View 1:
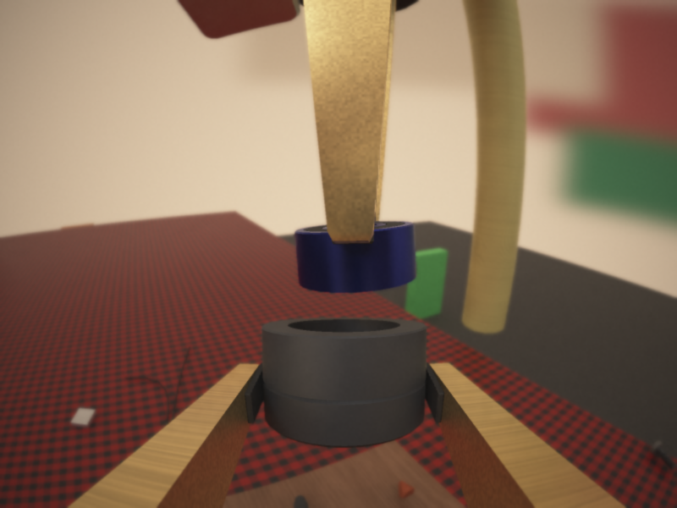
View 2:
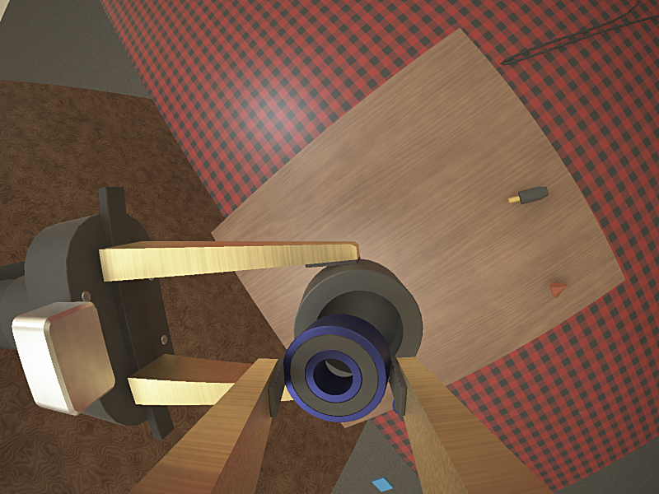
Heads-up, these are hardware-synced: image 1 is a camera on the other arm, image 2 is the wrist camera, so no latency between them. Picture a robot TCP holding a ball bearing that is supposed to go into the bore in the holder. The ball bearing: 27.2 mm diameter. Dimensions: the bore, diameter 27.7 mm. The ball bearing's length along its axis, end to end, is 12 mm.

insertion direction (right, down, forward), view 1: [0.00, 1.00, -0.08]
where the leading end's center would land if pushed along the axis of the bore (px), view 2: (342, 345)
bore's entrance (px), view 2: (359, 333)
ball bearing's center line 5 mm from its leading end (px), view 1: (356, 256)
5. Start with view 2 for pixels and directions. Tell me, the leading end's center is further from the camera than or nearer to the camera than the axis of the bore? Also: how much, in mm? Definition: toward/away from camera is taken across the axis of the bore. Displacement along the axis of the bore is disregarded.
3 mm further
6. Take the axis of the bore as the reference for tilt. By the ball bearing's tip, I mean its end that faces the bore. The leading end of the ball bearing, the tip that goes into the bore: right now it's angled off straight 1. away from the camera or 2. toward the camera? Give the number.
1
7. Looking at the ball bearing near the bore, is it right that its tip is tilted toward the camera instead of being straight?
No
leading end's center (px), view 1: (357, 277)
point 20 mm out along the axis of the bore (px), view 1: (343, 243)
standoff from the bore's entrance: 12 mm
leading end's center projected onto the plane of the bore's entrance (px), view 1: (357, 327)
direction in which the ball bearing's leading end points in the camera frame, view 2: [0.22, -0.06, 0.97]
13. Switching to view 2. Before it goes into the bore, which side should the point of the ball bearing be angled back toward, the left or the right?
It should be angled back toward the left.
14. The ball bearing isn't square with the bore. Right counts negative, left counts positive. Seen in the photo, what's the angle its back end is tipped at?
13°
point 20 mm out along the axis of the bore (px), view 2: (363, 360)
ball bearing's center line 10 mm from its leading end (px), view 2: (334, 374)
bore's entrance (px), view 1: (344, 324)
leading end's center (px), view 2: (342, 360)
